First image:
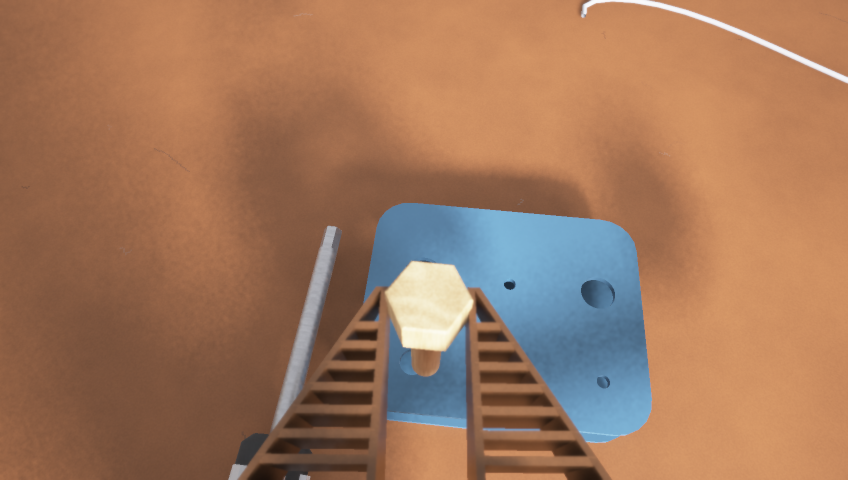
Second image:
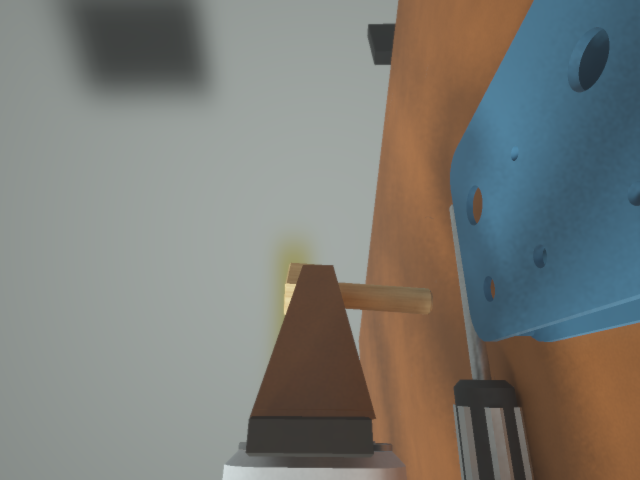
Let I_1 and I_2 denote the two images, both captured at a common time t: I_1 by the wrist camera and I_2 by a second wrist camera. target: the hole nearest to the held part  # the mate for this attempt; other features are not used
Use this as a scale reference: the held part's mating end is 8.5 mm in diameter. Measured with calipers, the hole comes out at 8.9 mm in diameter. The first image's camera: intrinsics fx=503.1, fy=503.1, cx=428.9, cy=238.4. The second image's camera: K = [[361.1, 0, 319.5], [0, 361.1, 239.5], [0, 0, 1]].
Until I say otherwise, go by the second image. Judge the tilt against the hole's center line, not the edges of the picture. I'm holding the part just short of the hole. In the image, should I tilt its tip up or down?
Up
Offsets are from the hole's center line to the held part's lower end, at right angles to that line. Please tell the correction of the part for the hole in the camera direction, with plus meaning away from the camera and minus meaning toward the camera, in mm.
+6.4 mm
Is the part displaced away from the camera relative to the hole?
No
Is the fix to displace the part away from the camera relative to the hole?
Yes
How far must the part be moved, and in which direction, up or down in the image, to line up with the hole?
4.2 mm up
